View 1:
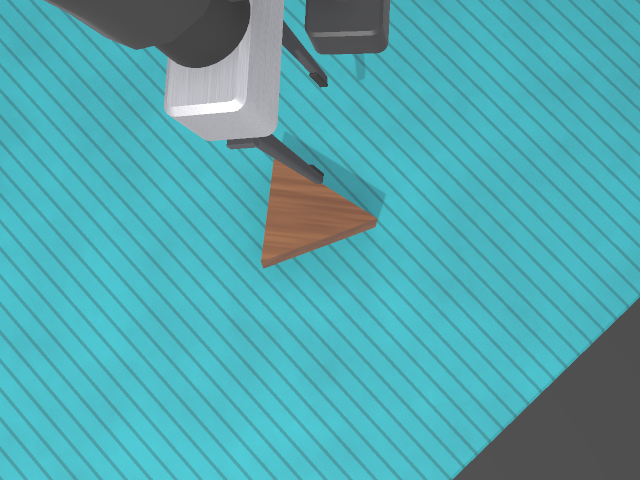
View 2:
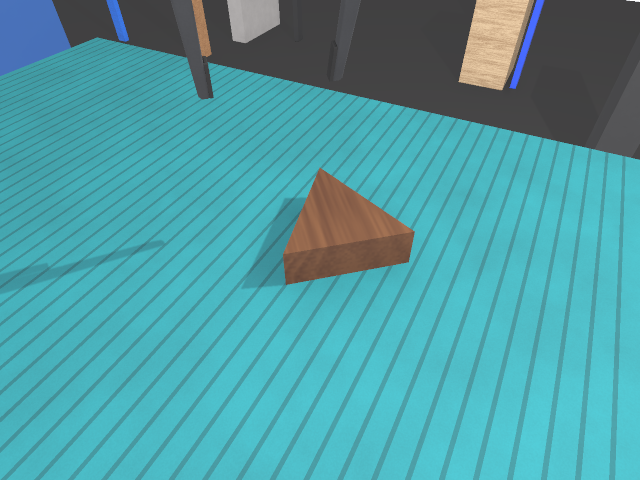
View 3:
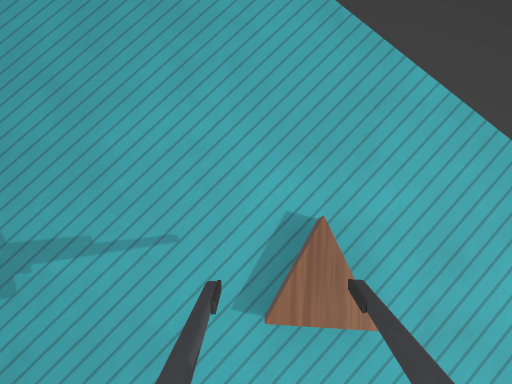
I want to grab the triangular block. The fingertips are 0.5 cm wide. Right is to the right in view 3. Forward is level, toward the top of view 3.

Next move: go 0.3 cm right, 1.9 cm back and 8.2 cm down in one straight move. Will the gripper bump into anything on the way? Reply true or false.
true
